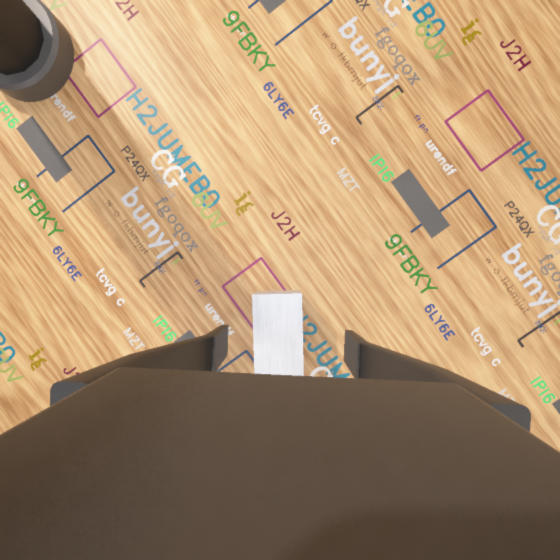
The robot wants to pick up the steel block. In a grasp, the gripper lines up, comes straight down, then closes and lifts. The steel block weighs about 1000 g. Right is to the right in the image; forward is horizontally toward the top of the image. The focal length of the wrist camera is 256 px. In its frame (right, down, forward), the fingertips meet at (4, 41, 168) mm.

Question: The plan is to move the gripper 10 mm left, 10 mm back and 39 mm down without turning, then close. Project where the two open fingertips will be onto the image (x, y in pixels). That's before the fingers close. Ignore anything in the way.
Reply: (227, 339) and (321, 343)

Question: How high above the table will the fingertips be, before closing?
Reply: 47 mm

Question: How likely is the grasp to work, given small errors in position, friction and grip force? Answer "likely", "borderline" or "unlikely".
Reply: unlikely

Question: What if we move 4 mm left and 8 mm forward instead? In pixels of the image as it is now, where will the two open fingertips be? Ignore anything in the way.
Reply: (221, 328) and (337, 333)

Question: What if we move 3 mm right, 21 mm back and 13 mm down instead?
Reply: (237, 364) and (344, 369)
